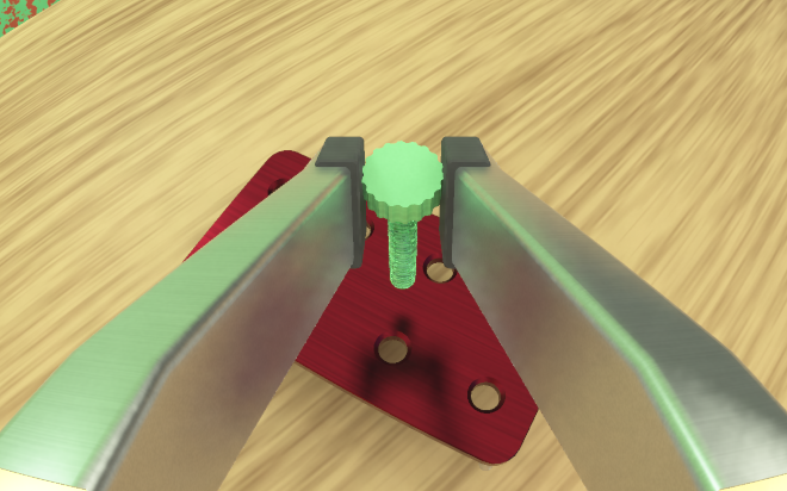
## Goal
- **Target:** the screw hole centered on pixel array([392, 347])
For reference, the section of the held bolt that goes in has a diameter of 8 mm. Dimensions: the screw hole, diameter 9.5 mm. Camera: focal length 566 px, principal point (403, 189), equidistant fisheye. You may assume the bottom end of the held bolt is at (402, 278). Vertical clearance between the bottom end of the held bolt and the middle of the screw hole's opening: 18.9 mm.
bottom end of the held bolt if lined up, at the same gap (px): (391, 326)
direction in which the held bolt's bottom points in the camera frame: [0.00, 0.58, 0.81]
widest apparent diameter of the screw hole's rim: 29 px
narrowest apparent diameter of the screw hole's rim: 27 px
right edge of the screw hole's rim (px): (407, 347)
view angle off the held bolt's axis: 27°
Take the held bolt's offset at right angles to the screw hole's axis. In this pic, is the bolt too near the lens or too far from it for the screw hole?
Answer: Too far
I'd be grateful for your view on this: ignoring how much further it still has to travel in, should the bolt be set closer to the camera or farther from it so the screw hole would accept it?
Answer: closer
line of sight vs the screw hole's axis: 19°
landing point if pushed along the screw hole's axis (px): (402, 303)
